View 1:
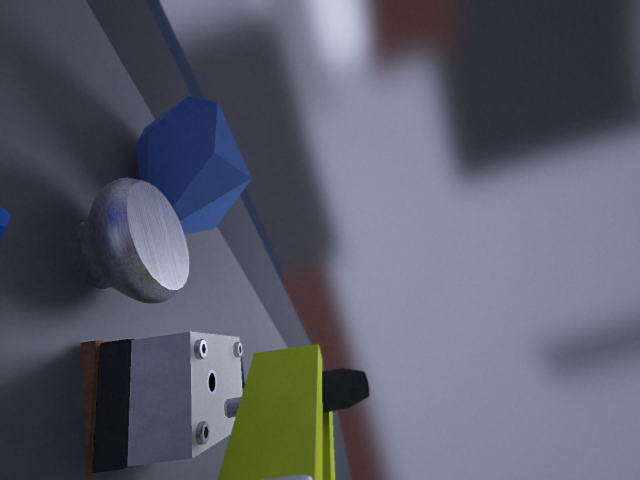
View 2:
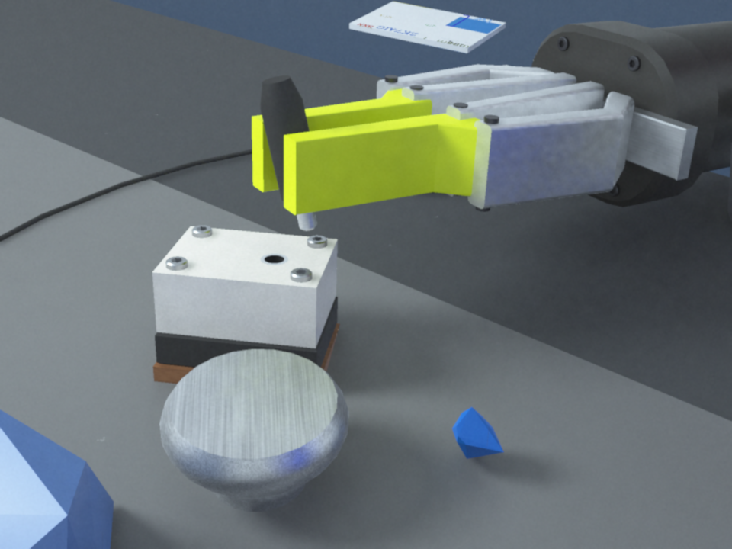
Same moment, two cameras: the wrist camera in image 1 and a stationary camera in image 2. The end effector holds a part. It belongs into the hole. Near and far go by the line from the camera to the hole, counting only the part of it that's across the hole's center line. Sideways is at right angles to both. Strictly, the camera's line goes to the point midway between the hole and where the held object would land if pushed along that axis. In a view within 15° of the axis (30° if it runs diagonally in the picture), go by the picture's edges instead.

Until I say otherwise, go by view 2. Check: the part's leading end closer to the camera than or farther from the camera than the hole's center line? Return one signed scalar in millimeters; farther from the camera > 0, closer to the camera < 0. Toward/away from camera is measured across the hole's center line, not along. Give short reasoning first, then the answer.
View 2: tip at (309, 228), hole at (274, 259)
View 1: tip at (225, 409), hole at (211, 382)
Let g be the gap along the axis, d the offset away from view 2's camera, and s the offset to the right in view 2
s ≈ 10.4 mm
In view 2 it looks 9.4 mm out along the axis: 0.91 g + 0.41 d - 0.01 s = 9.4
In view 1 it looks 8.4 mm across the axis (down is positive): 0.97 d + 0.24 s = 8.4
Solving: g = 7.7 mm, d = 6.1 mm
Answer: +6.1
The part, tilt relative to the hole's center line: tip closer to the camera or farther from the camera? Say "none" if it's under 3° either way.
none
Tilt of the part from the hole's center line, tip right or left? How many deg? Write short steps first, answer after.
Tip at (309, 228)
30 mm back along its center line: (288, 133)
If it were straight, that would be at (309, 132)
The difference has a component of 21.9 px left
At about 3.47 px/mm, that's 21.9 / 3.47 = 6.3 mm
Its tail end leans asin(6.3 / 30) = 12° that way, so its tip points right
Answer: right, 12°
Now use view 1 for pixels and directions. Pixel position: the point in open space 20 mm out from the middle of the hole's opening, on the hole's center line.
(268, 374)
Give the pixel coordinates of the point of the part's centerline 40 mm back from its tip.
(348, 386)
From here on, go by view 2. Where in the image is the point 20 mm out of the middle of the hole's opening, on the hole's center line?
(273, 196)
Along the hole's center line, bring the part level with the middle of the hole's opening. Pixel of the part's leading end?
(308, 251)
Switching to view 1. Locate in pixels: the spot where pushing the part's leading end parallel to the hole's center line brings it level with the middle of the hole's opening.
(201, 412)
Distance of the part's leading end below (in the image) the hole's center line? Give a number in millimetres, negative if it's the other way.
+8.6
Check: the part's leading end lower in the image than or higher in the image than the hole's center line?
lower
